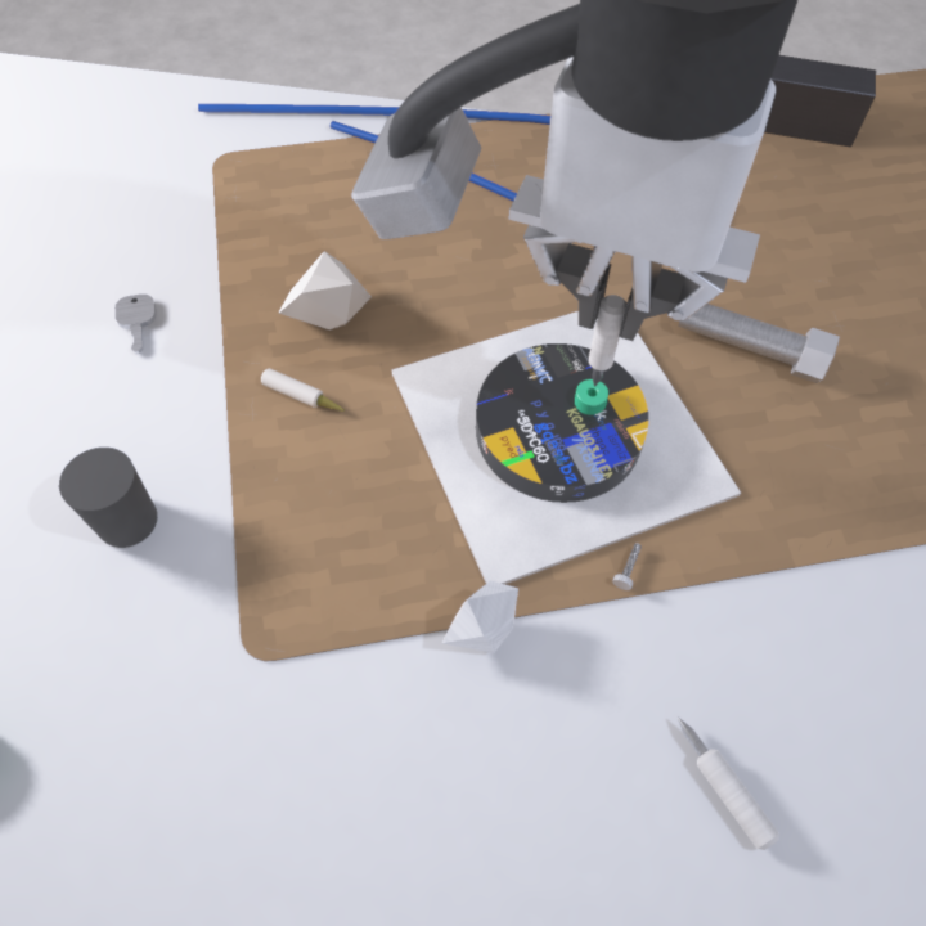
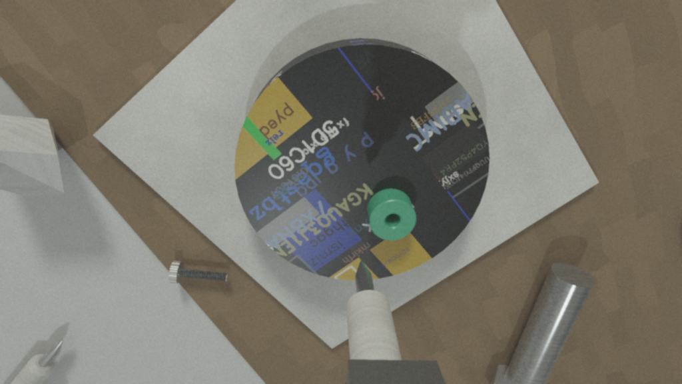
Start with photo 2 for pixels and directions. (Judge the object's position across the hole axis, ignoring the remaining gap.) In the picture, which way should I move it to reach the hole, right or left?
right
